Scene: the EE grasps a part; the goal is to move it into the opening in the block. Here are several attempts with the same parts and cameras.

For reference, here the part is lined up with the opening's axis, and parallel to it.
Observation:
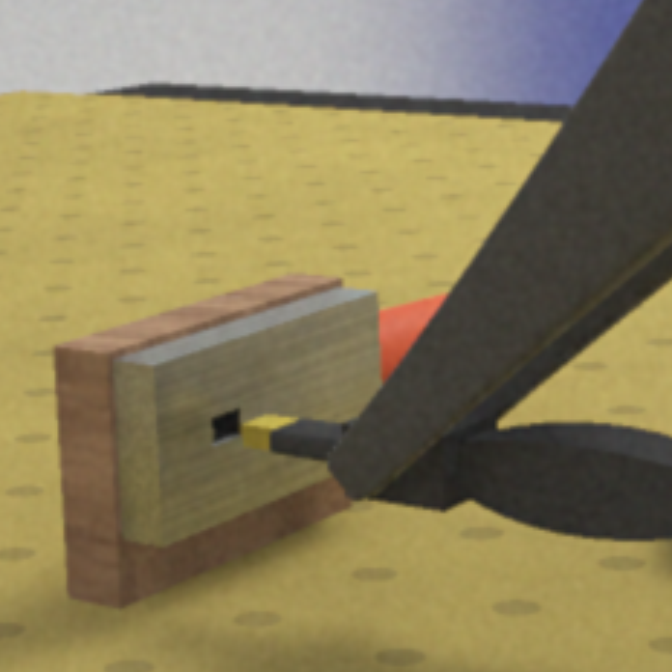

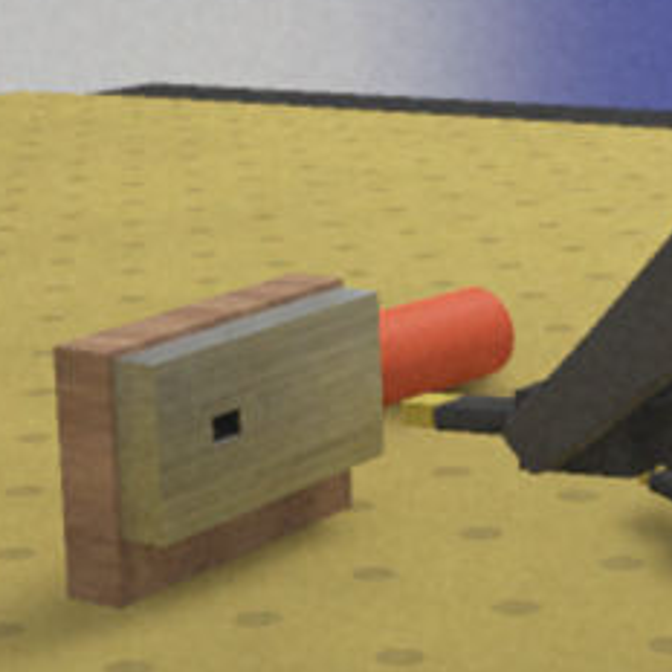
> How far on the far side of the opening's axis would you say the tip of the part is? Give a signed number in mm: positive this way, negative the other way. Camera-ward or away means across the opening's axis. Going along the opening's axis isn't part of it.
-5

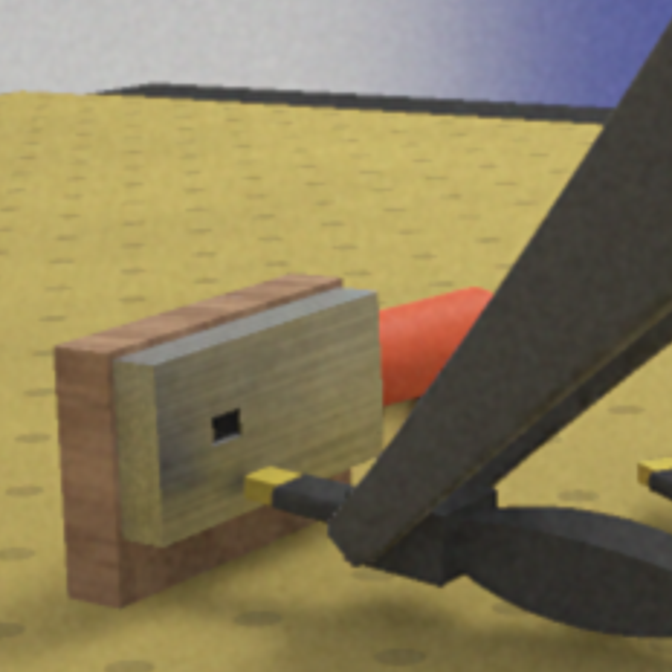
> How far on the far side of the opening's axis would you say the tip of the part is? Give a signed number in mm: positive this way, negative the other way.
6

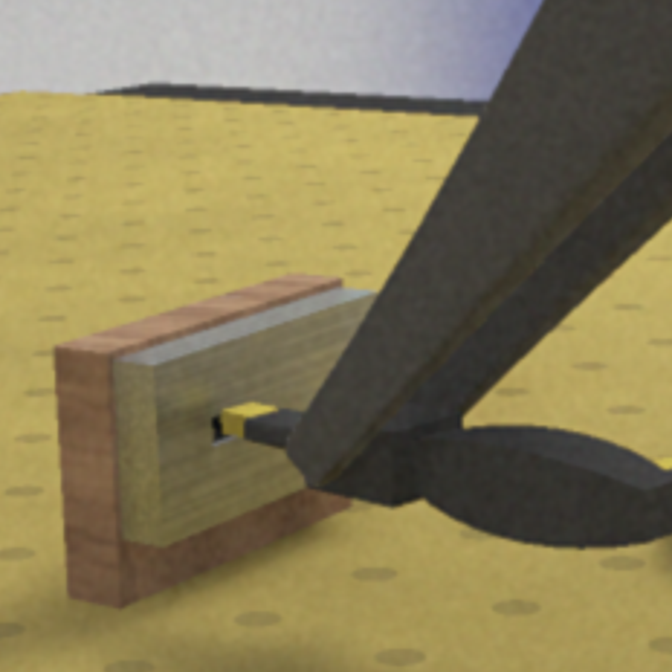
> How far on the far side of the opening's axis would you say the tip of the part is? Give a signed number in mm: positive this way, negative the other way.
-1

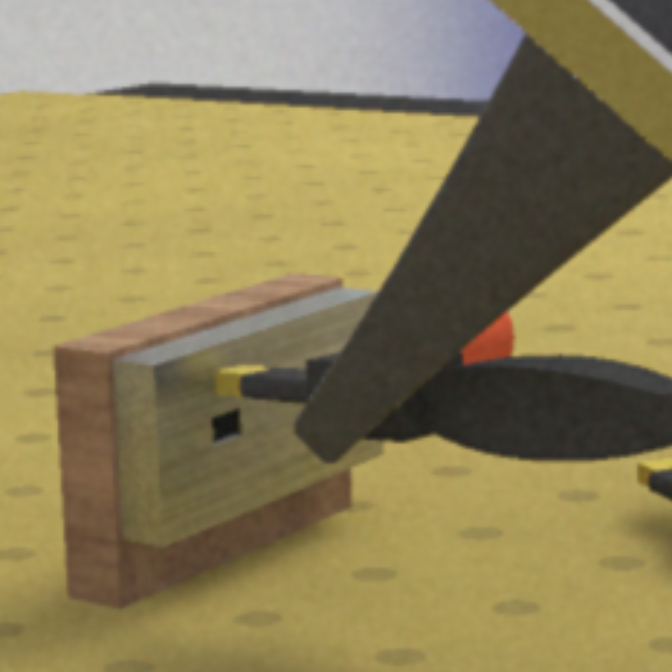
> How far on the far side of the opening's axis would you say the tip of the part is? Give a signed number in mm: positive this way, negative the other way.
-1

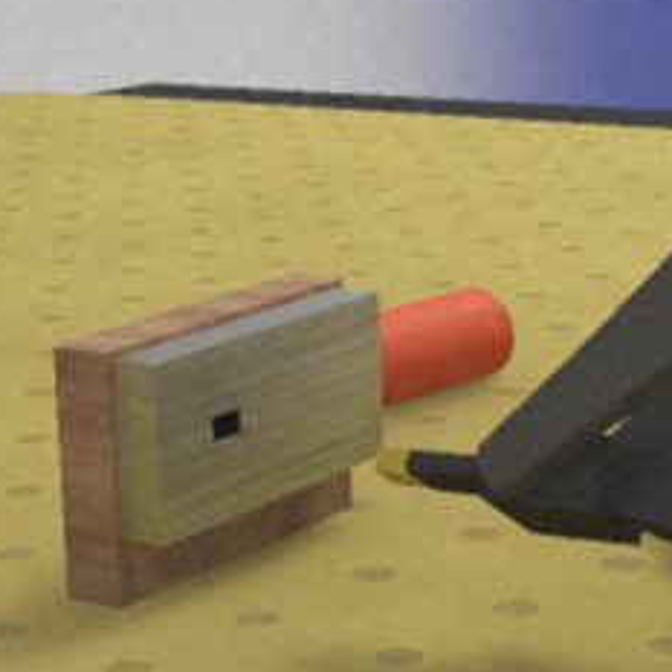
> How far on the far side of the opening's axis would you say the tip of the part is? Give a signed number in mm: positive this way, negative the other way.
1

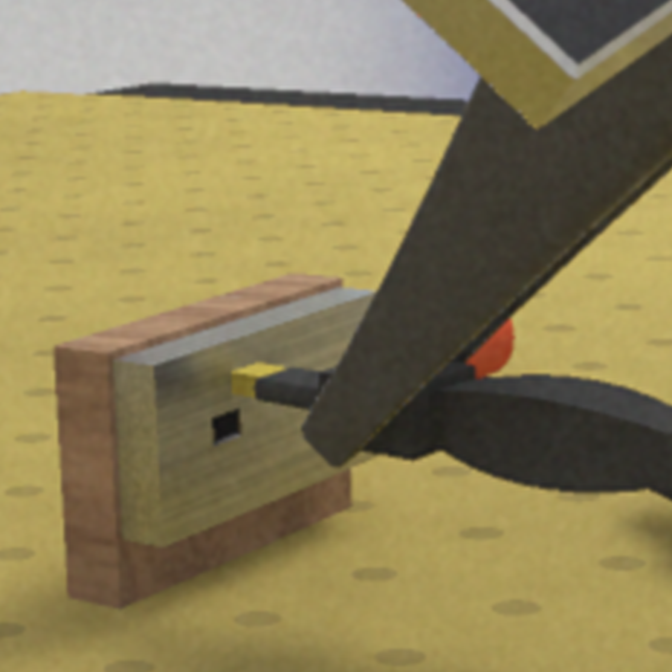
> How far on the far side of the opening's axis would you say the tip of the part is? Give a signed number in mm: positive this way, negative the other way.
2

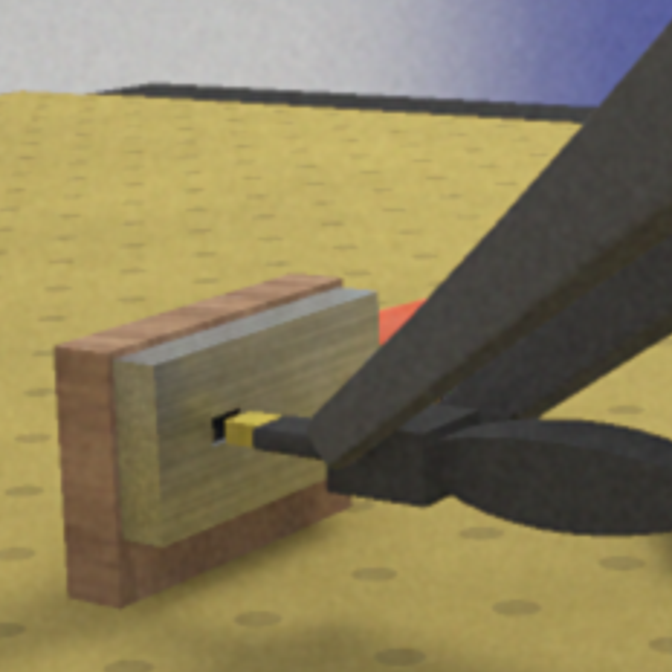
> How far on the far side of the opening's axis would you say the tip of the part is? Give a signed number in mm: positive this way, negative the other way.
0
